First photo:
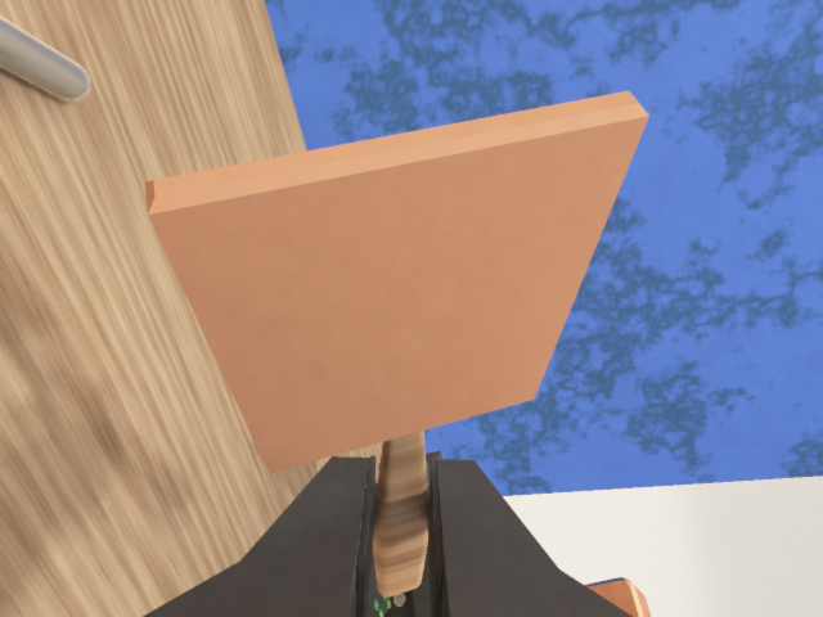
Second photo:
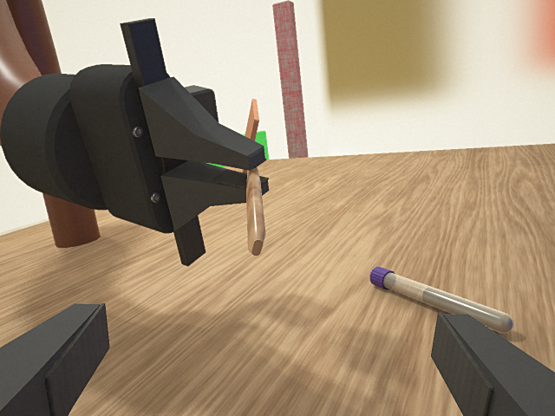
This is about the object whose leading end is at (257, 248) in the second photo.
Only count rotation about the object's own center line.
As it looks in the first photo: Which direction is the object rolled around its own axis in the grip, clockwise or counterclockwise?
counterclockwise
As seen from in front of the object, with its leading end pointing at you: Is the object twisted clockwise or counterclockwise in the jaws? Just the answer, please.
clockwise
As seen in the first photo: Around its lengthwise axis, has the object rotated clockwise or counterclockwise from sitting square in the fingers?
counterclockwise
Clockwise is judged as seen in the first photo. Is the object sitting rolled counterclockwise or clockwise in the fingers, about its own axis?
counterclockwise
